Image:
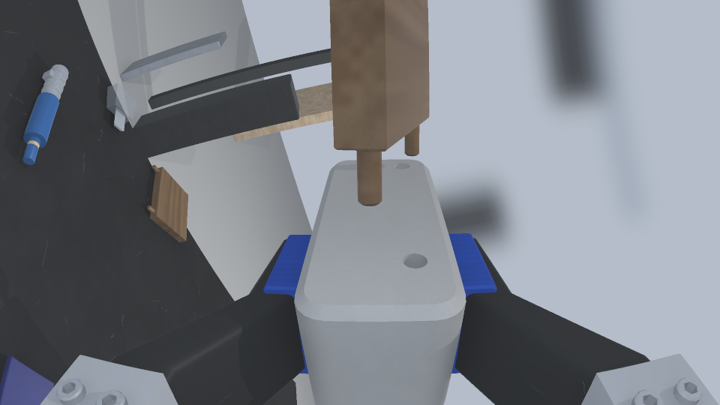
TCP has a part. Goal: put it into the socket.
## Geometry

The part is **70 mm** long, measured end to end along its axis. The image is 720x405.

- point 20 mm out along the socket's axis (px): (408, 119)

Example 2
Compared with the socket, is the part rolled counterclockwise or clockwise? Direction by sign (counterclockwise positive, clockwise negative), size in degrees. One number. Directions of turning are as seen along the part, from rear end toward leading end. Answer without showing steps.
-14
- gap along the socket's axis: 6.9 mm

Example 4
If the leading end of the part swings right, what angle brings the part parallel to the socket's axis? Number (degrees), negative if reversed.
0
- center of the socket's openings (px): (407, 202)
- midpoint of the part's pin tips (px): (396, 173)

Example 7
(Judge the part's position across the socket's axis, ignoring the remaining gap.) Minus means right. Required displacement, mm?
-2.6 mm

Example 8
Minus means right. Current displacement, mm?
2.6 mm
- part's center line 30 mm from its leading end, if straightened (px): (395, 40)
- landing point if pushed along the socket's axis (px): (395, 200)

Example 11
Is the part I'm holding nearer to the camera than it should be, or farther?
It's farther than it should be.

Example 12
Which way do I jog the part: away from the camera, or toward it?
toward
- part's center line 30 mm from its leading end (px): (394, 40)

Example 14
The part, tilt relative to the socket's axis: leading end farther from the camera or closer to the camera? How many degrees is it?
closer, 10°
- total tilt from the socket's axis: 10°
